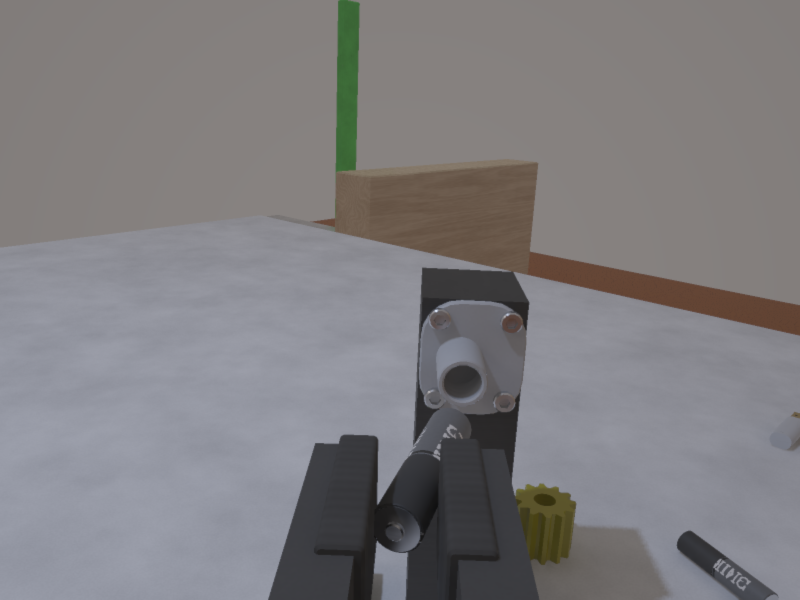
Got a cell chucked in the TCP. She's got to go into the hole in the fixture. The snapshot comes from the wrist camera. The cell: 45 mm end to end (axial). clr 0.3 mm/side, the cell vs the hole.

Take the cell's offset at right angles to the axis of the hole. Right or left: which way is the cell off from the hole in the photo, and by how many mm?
Left, 4.6 mm
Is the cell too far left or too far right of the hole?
left
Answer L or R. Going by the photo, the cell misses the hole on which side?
L
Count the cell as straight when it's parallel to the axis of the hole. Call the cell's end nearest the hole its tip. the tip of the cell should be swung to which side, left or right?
left
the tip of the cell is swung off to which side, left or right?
right
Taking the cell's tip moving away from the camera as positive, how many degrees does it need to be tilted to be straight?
-3°
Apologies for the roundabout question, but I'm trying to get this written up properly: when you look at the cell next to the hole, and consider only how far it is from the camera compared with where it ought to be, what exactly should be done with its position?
Move it farther from the camera
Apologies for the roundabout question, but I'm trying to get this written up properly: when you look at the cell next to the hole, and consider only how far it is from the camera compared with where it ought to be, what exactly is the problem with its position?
It's too close to the camera
